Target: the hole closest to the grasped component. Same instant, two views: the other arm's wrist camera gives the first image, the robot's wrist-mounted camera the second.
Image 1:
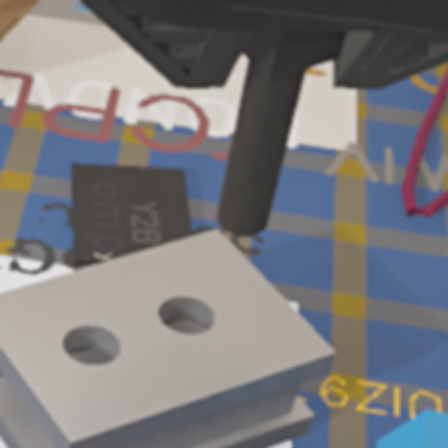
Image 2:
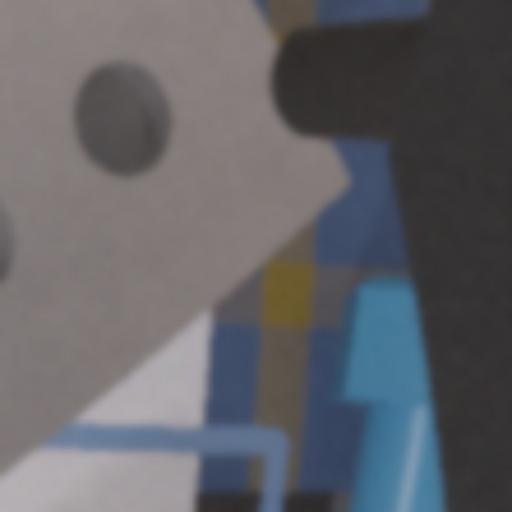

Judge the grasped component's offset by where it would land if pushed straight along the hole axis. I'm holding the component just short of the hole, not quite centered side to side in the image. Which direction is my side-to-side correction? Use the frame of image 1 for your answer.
Leftward.

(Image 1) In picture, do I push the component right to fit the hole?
No

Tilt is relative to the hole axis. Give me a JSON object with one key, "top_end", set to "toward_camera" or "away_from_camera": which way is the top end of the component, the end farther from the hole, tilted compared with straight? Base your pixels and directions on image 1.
{"top_end": "toward_camera"}

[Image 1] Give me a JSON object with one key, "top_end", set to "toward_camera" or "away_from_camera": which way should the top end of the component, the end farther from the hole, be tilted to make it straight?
{"top_end": "away_from_camera"}
